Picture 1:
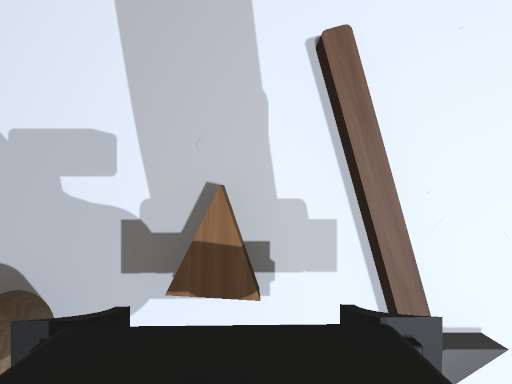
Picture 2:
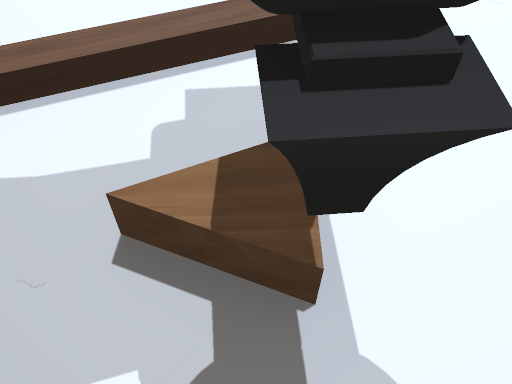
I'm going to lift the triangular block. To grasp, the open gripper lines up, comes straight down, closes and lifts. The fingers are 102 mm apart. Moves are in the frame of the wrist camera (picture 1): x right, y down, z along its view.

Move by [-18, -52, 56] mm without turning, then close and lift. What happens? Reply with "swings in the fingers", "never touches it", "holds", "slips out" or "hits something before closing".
holds
